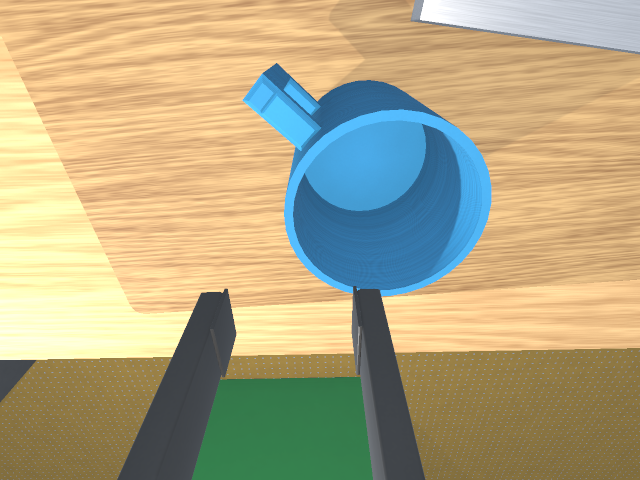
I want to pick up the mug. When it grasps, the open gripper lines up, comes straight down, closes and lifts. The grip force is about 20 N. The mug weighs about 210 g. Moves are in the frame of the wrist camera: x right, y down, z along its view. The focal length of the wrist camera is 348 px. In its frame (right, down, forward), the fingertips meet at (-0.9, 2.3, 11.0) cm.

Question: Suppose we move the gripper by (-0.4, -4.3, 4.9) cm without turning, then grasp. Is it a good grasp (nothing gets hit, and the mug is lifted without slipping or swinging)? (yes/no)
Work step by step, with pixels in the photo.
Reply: Open fingertips: (251, 195) and (334, 193)
Their height above the table: 5.8 cm
Way in: clear.
The fingers overlap it by 2.6 cm from their tips.
Width at the pads: 0.4 cm
Once gripped, the pads press on it head-on.
Weight: about 210 g
Center of mass: (362, 166), 3.3 cm horizontally from the middle of where it's gripped
The pads can hold that.
Answer: yes
